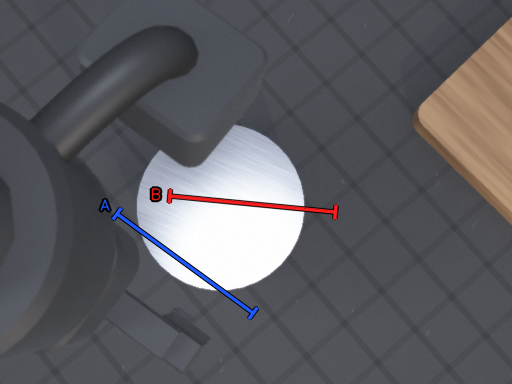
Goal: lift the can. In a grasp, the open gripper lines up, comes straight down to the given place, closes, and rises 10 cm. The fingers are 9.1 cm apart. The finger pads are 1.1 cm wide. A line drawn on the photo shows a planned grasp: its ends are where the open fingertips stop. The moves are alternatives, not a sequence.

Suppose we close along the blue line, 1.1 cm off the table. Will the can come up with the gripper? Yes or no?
No

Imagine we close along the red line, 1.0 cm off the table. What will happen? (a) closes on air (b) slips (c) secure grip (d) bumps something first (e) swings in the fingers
d

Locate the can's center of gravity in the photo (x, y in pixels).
[222, 209]
